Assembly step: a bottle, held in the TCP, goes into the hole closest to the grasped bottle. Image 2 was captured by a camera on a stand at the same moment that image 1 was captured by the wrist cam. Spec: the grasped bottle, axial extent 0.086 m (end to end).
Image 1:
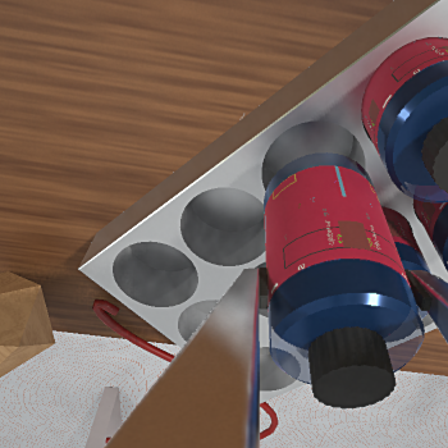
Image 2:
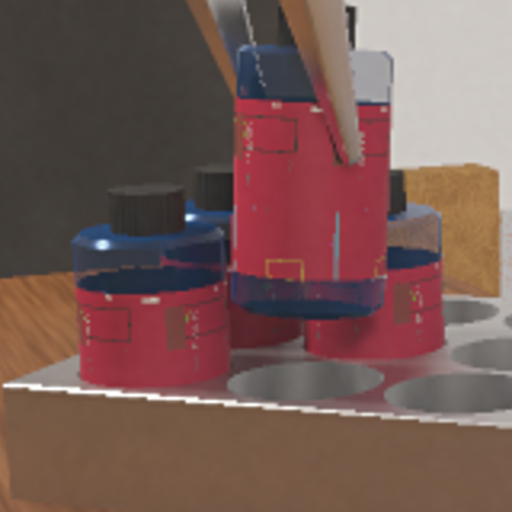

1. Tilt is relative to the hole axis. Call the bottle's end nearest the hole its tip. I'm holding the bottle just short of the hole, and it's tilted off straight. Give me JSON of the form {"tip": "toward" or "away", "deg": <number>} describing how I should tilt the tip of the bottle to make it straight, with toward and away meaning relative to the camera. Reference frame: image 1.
{"tip": "away", "deg": 5}

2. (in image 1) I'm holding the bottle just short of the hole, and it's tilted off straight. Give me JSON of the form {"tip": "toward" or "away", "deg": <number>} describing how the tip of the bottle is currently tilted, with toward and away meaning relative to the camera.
{"tip": "toward", "deg": 5}

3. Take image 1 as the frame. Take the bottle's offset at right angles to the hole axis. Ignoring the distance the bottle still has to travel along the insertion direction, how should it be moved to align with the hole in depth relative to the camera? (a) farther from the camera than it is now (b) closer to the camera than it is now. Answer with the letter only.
b

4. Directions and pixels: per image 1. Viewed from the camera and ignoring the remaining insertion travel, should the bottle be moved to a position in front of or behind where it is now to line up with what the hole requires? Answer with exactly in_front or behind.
in_front

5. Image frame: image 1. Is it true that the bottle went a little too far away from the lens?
Yes
